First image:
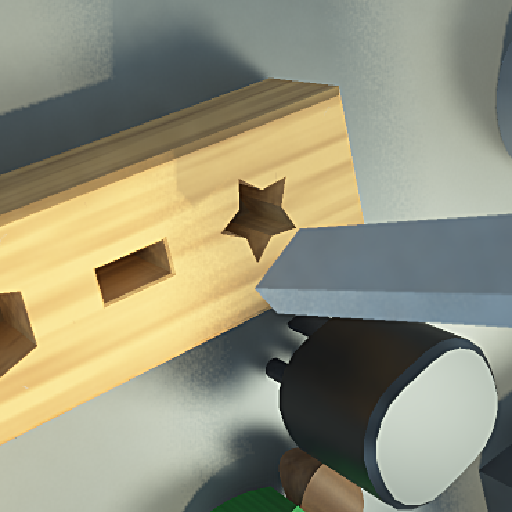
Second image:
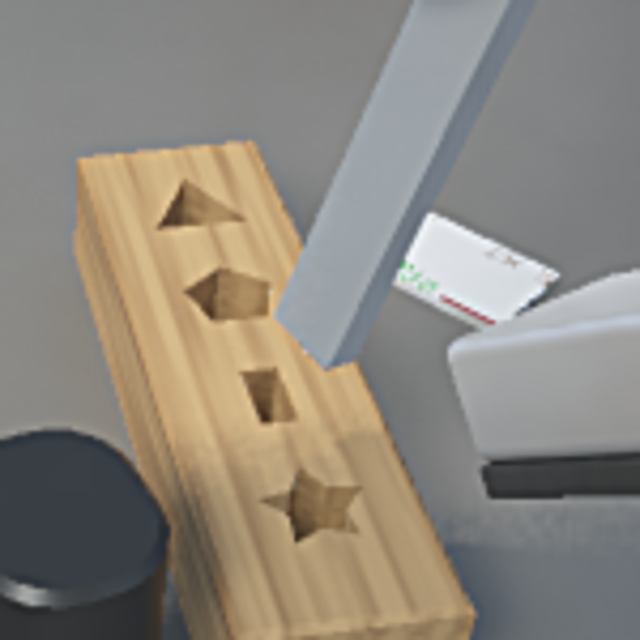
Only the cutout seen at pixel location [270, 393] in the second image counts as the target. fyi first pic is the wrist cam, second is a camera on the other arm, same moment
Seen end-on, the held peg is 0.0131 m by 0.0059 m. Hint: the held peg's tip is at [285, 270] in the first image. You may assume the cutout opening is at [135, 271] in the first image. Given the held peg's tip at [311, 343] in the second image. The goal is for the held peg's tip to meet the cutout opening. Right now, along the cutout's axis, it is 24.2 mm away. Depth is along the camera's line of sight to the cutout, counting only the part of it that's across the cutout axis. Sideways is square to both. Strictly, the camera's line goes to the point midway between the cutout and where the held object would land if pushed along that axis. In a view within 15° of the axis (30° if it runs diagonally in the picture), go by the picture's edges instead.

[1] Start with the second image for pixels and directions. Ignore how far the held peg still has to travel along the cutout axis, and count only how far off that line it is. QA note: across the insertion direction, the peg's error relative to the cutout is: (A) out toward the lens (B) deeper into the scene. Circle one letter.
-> A
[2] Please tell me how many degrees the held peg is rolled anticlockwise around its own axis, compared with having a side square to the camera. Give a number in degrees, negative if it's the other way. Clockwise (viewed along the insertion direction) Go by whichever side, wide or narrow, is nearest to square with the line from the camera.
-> -33
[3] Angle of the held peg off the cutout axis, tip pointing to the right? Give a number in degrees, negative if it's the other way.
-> -13
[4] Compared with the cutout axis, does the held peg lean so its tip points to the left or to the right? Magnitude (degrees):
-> left, 13 deg
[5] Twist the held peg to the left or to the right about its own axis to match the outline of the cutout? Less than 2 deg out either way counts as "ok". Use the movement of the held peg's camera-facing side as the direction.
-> left
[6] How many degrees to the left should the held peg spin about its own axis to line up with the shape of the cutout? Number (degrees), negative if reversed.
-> +25
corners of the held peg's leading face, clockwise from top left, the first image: [296, 236], [312, 253], [274, 305], [258, 288]
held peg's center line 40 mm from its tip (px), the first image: [460, 269]
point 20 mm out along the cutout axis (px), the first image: [192, 300]
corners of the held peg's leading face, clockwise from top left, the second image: [278, 323], [297, 317], [343, 363], [324, 370]
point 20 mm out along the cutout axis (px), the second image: [282, 302]
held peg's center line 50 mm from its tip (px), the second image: [442, 68]
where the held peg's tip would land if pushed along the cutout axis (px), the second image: [293, 455]
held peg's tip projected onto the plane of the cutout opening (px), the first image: [208, 240]
